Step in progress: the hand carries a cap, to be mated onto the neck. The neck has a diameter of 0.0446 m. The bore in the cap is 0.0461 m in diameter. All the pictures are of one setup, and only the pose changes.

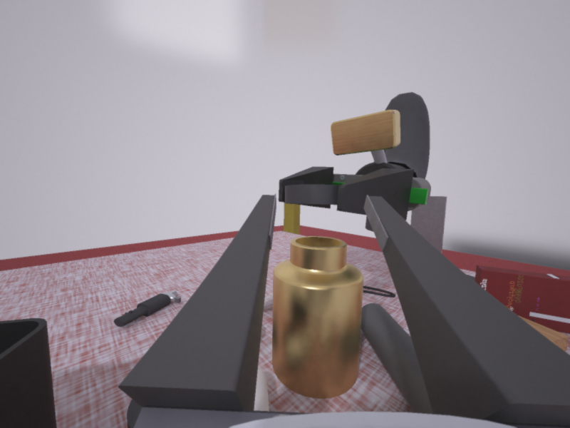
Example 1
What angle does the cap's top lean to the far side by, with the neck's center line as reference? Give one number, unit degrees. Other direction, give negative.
3
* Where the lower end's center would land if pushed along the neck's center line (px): [314, 241]

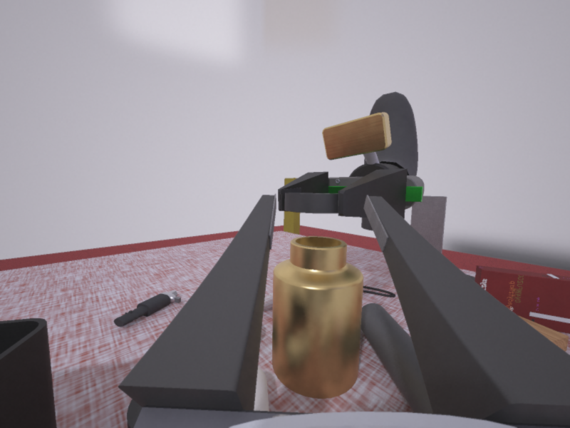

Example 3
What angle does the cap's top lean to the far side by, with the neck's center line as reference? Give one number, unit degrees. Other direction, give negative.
0
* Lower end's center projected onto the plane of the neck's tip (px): [314, 240]

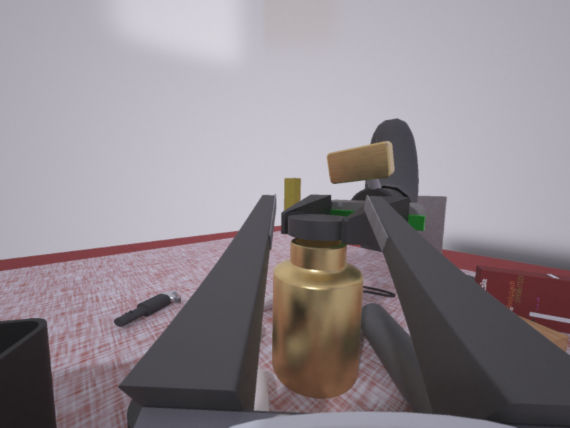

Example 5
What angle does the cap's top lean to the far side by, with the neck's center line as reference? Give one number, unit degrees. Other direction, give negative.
0
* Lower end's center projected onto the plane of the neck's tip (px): [318, 241]

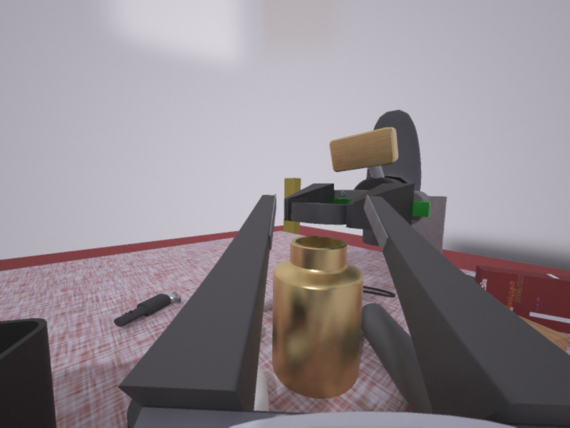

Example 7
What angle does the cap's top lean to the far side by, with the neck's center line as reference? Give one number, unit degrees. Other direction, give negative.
2
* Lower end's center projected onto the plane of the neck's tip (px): [321, 242]

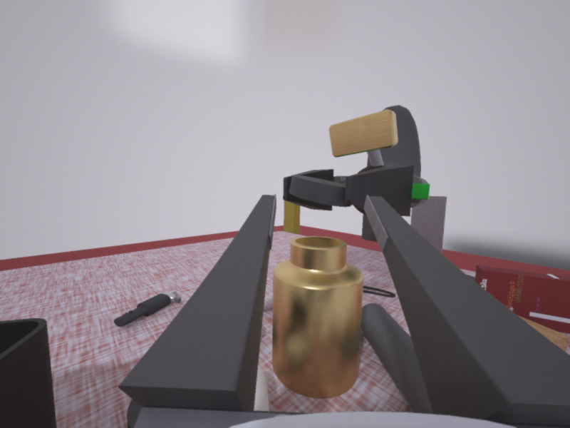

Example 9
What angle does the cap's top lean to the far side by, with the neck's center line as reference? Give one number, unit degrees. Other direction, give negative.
-6
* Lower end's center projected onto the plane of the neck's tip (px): [318, 241]

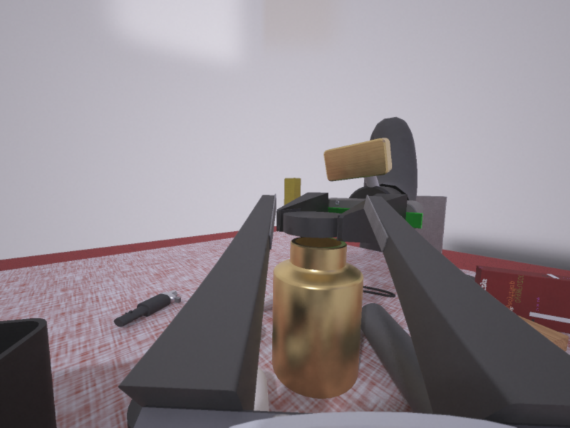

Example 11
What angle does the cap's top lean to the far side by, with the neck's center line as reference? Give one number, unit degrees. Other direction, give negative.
0
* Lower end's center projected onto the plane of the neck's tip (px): [313, 242]

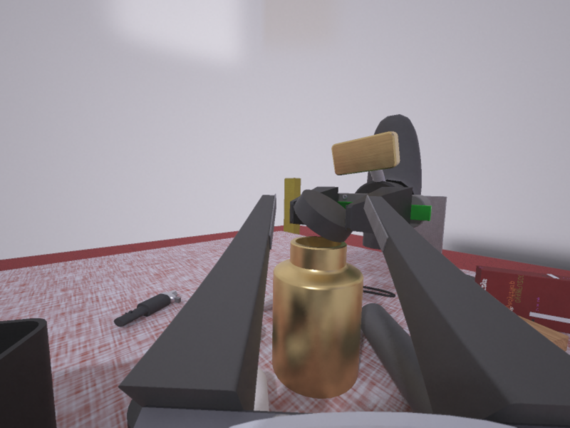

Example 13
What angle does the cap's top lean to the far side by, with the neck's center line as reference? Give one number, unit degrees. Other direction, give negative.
-18
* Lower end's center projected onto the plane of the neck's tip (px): [319, 241]

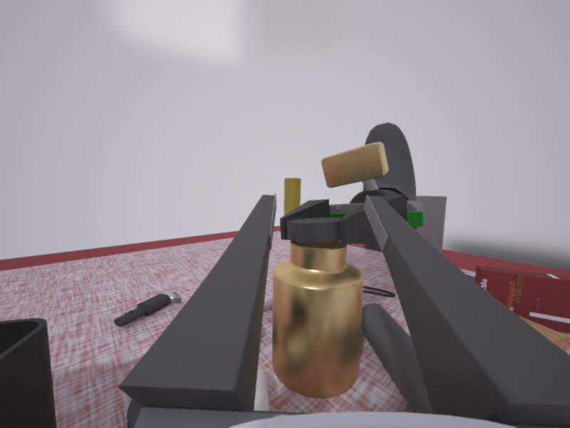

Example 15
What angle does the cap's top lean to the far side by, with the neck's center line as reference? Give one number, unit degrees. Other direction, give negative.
3
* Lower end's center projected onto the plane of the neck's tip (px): [318, 241]
